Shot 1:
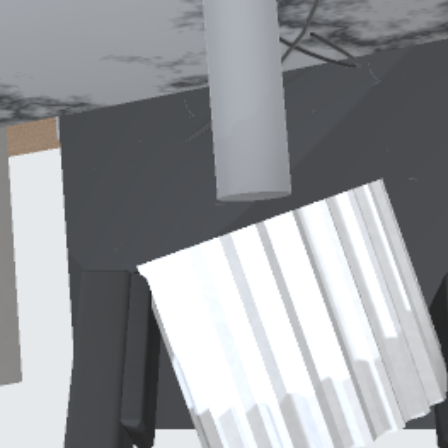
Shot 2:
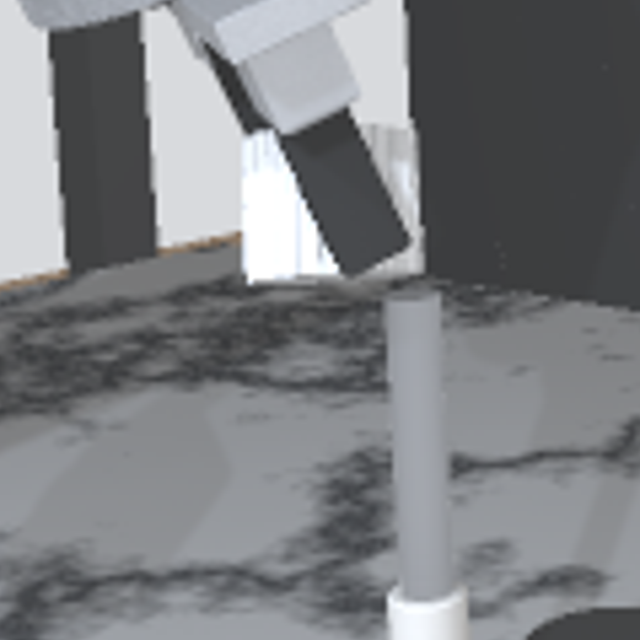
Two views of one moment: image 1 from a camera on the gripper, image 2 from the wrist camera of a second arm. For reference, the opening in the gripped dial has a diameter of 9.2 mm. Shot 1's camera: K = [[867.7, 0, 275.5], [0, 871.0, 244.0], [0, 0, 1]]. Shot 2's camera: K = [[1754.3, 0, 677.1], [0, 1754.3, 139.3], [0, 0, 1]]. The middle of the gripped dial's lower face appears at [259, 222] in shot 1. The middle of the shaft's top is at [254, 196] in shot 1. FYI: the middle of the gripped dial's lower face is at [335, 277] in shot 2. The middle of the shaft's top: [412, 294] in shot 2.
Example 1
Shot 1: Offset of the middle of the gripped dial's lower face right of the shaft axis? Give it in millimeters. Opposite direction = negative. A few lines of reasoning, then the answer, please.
Leading end at [259, 222], shaft at [254, 196]
Gap along the axis ≈ 4.1 mm
Pushed straight on, it lands at [256, 183]
Its miss has a component of 3.0 px right
Scale that way ≈ 8.85 px/mm
Offset = 3.0 / 8.85 = 0.3 mm
Final answer: 0.3
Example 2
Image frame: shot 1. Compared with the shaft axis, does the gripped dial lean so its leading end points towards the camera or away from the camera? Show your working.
If it were straight, the gripped dial would be seen about 85° from end-on
It's seen about 90° from end-on
Its back end leans 90 - 85 = 5° away from the camera, so its leading end points towards the camera
Final answer: Towards
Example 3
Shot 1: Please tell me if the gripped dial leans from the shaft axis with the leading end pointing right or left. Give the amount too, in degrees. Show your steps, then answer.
Leading end at [259, 222]
20 mm back along its center line: [322, 400]
If it were straight, that would be at [274, 413]
The difference has a component of 49.8 px right
At about 9.47 px/mm, that's 49.8 / 9.47 = 5.3 mm
Its back end leans asin(5.3 / 20) = 15° that way, so its leading end points left
Final answer: Left, 15°
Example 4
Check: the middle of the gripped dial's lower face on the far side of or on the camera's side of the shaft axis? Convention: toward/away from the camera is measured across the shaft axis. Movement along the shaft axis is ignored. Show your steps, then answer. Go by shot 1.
Shot 1: leading end at [259, 222], shaft at [254, 196]
Shot 2: leading end at [335, 277], shaft at [412, 294]
Let g be the gap along the axis, d the offset away from shot 1's camera, and s the offset to the right in shot 1
s ≈ 0.3 mm
In shot 1 it looks 2.8 mm out along the axis: 0.99 g + 0.11 d = 2.8
In shot 2 it looks -11.7 mm across the axis (right is positive): 0.96 d - 0.27 s = -11.7
Solving: g = 4.2 mm, d = -12.1 mm
Final answer: Camera's side
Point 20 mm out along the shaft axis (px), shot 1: [267, 364]
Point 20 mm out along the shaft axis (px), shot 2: [405, 171]
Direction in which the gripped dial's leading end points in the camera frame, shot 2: [0.07, 0.99, -0.13]
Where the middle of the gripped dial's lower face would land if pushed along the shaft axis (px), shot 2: [337, 303]
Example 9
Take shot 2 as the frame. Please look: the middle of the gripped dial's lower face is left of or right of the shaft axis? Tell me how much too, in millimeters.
Left, 11.7 mm
